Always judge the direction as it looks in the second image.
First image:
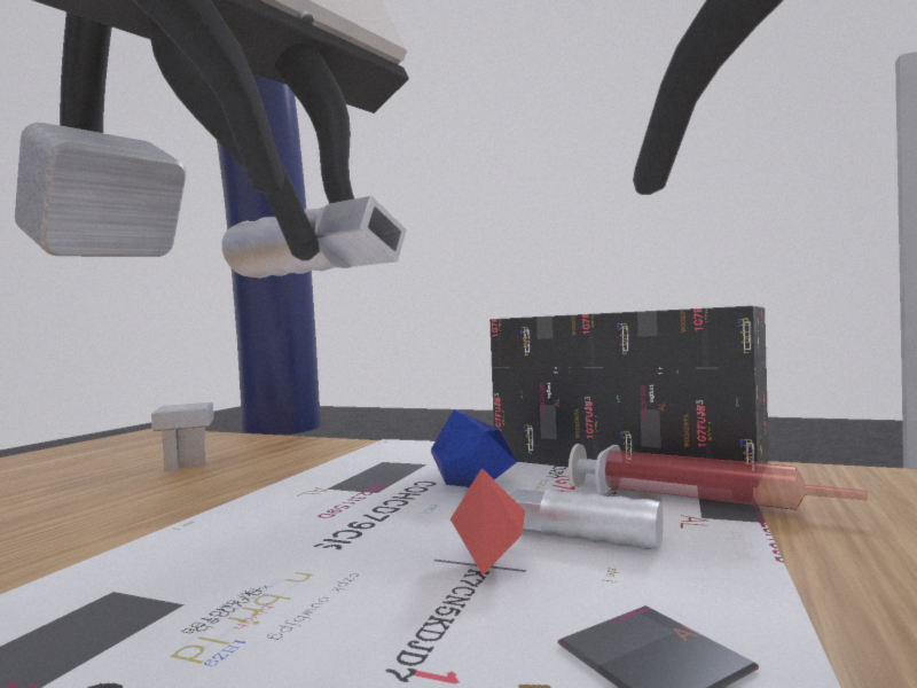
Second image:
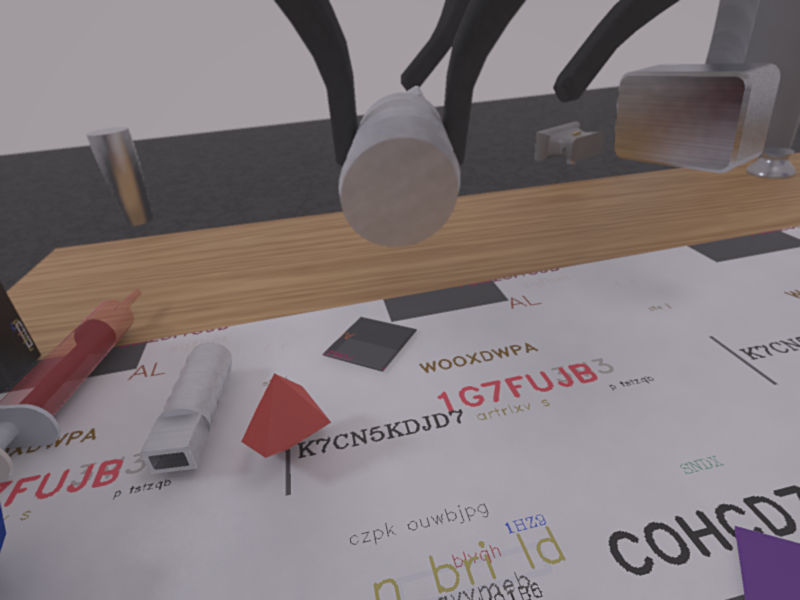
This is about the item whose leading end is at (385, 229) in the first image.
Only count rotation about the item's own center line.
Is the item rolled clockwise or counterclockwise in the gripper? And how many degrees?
Counterclockwise, 30°

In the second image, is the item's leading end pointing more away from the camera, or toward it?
Away

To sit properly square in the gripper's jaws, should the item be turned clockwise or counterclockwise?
Clockwise
